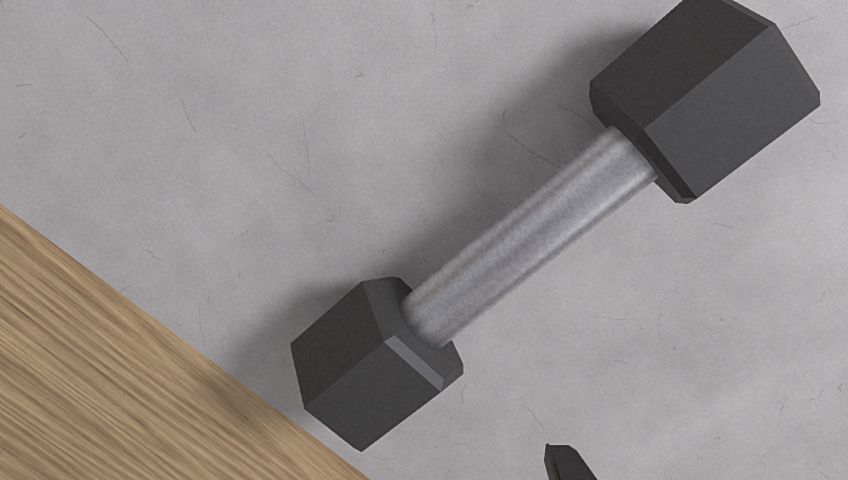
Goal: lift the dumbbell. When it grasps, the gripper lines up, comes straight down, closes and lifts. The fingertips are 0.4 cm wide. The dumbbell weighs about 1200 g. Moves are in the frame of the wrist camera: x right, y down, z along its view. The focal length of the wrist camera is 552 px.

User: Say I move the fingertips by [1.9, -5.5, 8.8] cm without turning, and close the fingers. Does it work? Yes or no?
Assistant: No

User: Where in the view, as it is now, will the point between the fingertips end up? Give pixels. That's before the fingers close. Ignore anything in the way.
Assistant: [395, 197]

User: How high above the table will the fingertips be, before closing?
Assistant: 2.4 cm

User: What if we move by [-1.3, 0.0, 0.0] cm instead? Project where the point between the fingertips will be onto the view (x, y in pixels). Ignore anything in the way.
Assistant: [202, 447]

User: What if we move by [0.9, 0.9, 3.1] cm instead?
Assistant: [341, 437]

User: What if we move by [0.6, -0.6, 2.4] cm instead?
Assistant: [323, 384]
